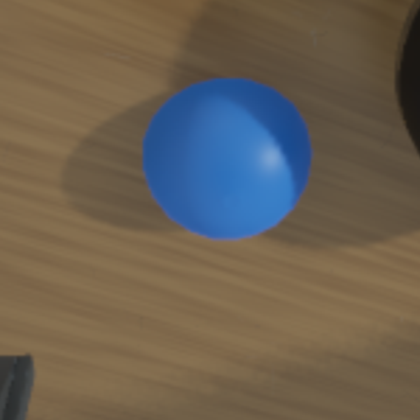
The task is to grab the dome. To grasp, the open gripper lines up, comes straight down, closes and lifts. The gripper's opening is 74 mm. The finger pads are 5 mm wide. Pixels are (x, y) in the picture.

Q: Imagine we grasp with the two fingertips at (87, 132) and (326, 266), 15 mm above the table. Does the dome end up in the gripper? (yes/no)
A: no
